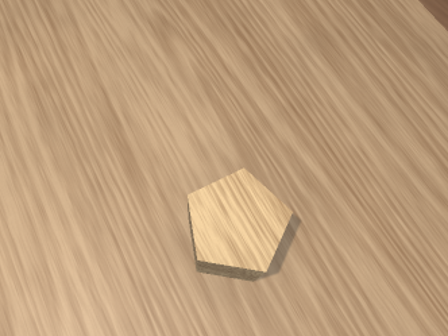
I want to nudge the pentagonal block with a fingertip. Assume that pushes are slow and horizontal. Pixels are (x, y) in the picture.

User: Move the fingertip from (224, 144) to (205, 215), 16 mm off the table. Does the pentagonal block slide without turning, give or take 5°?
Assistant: No
